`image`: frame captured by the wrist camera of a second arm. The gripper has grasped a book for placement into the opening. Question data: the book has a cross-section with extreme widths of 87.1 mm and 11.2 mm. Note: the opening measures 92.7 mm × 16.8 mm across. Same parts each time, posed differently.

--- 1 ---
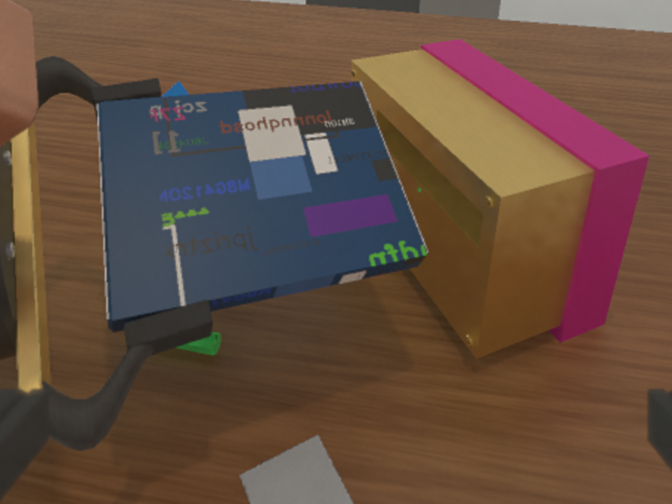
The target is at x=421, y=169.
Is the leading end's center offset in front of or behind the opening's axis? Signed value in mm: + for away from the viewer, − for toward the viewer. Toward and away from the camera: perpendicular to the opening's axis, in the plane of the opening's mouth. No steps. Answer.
-8.1
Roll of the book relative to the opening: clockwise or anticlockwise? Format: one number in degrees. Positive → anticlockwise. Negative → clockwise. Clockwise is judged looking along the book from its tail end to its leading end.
-26
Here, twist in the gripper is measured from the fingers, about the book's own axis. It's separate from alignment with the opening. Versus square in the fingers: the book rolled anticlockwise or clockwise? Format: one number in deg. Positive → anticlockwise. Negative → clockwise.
0
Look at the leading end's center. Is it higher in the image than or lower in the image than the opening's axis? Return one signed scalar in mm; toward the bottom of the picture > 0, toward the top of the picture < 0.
-5.0
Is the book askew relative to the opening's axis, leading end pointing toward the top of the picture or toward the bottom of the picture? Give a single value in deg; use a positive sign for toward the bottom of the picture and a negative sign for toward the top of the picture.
5

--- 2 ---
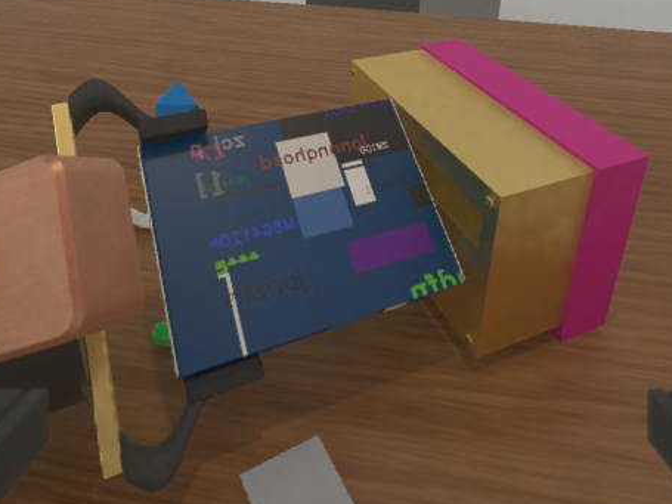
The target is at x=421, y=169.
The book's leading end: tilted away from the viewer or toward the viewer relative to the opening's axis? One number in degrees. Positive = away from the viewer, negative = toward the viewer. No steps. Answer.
0
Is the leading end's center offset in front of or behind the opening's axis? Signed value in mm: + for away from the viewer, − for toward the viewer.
-2.5
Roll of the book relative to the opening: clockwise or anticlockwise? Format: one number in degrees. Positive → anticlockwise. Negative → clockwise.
-34
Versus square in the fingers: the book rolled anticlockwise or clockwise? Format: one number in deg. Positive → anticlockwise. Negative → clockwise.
10
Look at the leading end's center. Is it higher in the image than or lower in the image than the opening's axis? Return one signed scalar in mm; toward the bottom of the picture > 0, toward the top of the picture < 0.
7.7
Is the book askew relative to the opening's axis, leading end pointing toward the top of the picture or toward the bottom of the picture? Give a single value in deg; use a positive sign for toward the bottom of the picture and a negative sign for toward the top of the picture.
0

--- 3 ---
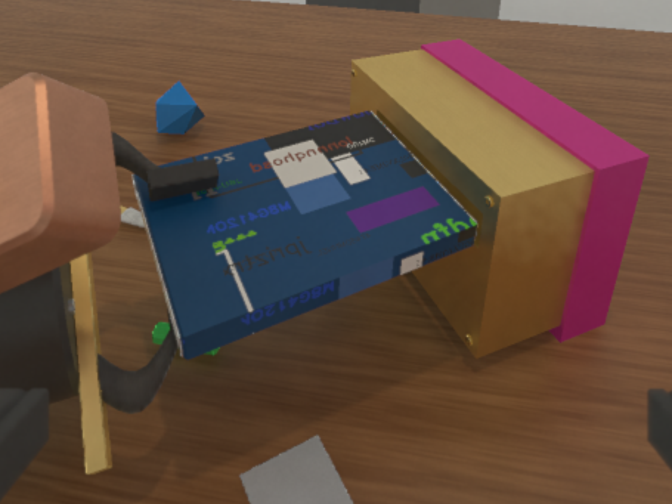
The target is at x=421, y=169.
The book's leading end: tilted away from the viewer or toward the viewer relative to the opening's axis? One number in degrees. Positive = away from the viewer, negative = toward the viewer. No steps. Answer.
1
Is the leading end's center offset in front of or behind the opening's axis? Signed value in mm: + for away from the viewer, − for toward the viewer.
-5.0
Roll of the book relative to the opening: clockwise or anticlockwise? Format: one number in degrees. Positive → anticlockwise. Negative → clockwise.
-5
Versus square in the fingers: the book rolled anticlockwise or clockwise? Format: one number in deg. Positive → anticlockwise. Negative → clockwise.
29
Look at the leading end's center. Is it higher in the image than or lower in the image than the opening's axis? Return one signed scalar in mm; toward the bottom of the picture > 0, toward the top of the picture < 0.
-0.5
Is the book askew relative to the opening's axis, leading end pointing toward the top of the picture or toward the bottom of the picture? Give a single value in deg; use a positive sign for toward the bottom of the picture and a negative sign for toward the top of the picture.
-4

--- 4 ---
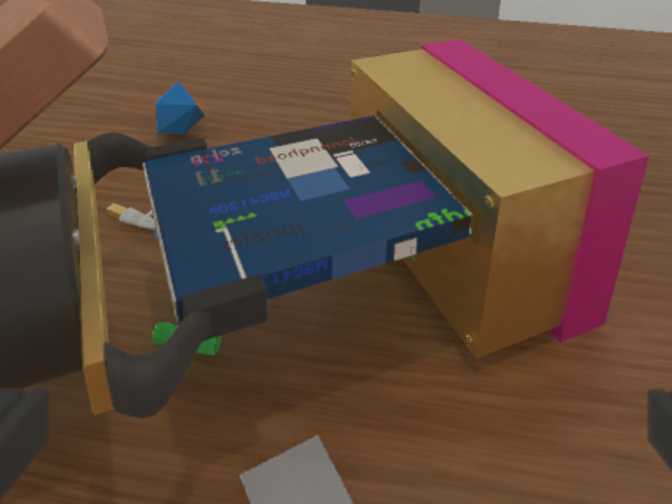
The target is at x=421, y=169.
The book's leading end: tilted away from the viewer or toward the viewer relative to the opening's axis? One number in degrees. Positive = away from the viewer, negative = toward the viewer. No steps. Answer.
0
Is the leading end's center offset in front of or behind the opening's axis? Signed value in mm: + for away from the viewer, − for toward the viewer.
1.1
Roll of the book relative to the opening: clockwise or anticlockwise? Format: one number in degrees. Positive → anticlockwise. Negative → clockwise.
0
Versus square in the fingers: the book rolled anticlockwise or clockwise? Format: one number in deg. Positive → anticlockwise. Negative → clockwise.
0
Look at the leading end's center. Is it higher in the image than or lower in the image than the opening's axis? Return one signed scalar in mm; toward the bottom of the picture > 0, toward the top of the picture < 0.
-0.9
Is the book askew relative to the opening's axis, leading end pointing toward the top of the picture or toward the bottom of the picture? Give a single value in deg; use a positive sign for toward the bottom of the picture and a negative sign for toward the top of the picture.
0

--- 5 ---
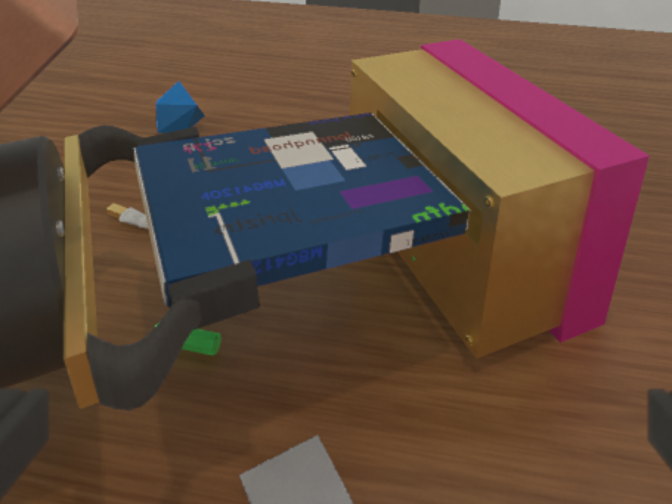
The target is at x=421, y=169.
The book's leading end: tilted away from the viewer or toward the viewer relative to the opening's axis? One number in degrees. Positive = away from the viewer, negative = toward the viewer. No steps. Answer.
2
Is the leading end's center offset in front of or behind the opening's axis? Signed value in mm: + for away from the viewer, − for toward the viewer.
-2.4
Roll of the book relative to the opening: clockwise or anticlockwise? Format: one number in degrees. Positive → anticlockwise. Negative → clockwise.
1
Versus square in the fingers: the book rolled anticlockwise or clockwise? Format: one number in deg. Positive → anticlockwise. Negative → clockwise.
0
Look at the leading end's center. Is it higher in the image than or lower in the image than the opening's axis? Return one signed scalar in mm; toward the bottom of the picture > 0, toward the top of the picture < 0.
-2.8
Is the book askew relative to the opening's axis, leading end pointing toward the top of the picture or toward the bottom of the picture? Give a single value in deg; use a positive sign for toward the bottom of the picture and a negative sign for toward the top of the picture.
2

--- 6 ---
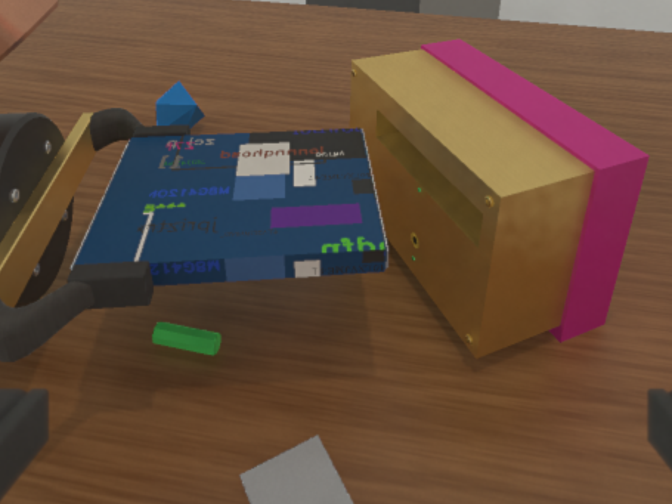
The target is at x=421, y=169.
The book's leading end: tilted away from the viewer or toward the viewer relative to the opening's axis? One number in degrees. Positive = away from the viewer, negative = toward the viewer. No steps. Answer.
-16
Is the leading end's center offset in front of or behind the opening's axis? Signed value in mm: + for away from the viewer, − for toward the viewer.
1.7
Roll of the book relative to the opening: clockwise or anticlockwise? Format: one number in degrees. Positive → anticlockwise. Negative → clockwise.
-1
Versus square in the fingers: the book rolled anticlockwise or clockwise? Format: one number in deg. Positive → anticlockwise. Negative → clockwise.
0
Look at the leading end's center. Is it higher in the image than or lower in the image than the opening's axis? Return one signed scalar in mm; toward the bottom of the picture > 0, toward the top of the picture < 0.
3.6
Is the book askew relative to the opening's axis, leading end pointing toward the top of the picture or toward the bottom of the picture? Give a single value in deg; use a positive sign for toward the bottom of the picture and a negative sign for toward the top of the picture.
11

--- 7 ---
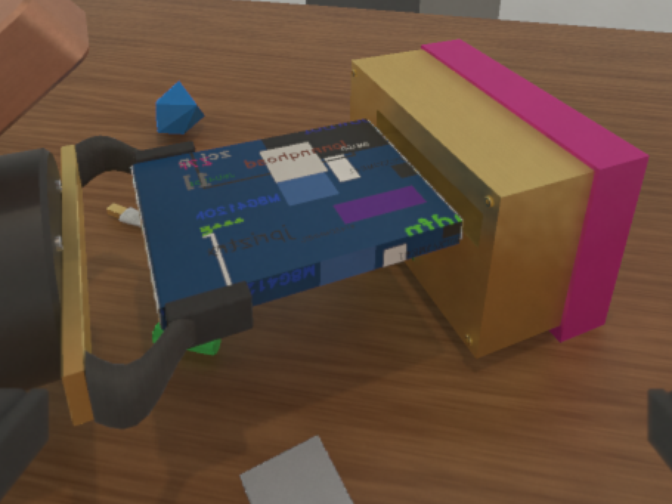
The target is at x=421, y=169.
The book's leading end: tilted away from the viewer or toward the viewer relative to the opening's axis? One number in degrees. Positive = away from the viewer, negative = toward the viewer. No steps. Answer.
0
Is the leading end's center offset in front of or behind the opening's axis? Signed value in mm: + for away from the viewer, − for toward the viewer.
0.0
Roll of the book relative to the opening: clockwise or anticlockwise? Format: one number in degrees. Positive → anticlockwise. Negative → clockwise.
0
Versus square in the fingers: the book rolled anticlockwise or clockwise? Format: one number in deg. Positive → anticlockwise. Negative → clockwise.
0
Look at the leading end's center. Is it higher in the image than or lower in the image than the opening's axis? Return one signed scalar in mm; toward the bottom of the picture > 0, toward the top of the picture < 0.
0.0
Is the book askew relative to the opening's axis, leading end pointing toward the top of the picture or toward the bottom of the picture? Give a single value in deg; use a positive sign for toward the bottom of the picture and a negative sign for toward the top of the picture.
0

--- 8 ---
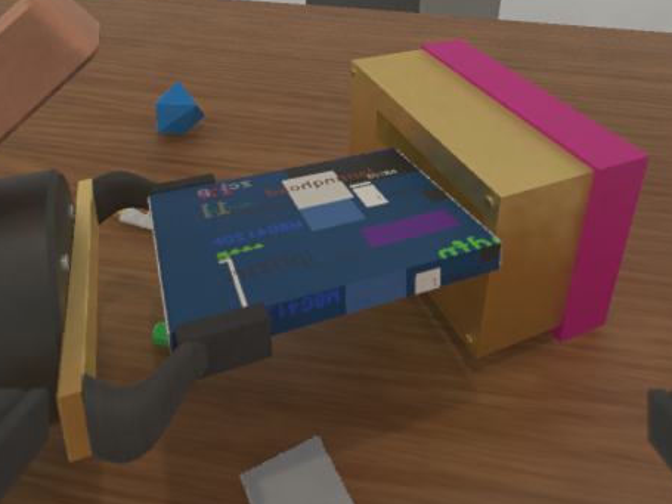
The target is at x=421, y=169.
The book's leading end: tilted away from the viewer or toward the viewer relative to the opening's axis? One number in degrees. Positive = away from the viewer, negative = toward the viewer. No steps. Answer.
-2
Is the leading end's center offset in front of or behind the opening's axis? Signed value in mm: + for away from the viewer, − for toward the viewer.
-18.0
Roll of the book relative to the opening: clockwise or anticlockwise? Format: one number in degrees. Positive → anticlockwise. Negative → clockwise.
8
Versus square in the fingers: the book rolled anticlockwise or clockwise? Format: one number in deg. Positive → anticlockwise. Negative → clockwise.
-1
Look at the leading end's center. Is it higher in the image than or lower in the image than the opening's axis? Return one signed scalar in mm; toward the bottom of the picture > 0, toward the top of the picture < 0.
14.4
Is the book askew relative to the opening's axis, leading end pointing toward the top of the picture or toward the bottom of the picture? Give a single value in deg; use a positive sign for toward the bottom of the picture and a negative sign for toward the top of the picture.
2
